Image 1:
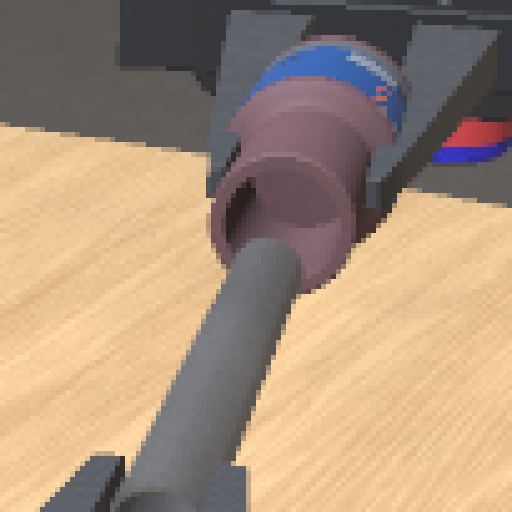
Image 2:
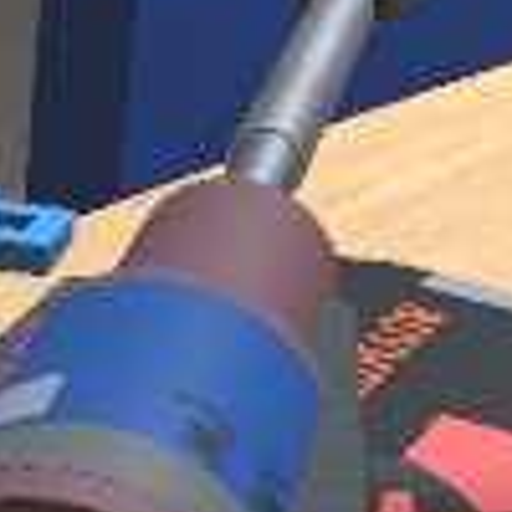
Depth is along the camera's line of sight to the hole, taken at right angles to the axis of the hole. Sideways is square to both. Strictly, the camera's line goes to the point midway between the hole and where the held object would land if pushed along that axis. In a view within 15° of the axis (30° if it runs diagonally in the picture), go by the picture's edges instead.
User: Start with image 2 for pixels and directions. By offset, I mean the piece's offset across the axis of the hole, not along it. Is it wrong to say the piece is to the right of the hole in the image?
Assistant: Yes

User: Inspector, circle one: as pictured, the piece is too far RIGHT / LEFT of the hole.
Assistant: Left

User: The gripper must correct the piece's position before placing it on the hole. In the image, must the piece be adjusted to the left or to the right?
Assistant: To the right

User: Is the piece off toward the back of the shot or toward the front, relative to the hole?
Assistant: Toward the front
